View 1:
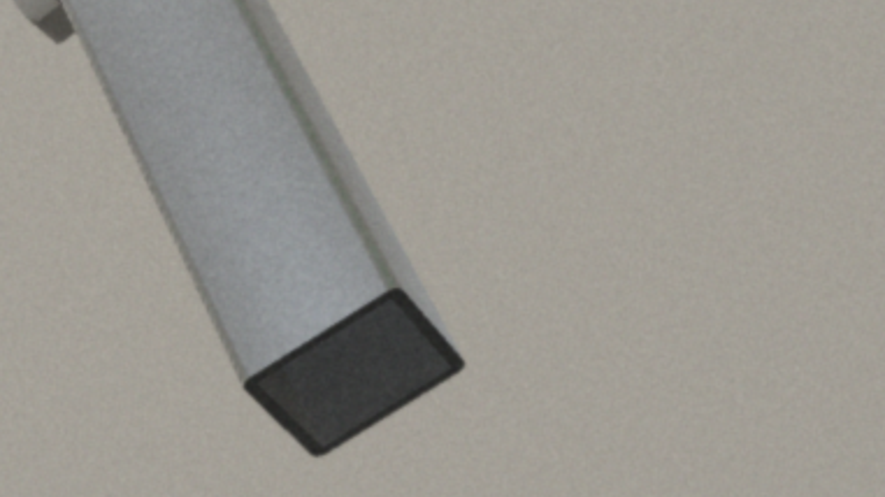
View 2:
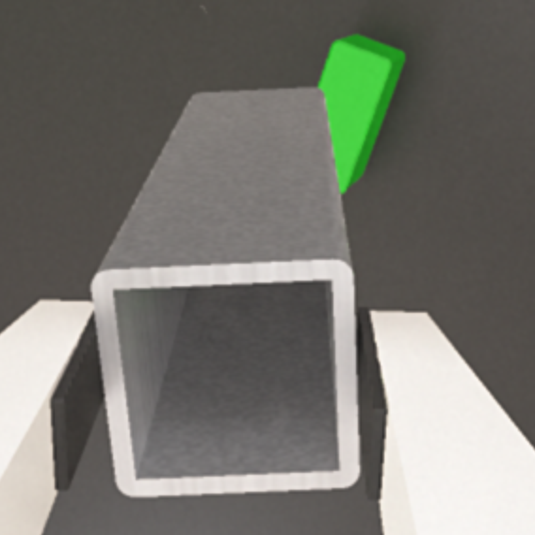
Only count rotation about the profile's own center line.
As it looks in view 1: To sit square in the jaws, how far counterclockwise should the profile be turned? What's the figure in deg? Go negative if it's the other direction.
+5
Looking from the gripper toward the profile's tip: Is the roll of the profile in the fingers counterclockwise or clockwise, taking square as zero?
counterclockwise
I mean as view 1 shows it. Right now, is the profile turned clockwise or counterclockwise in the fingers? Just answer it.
clockwise
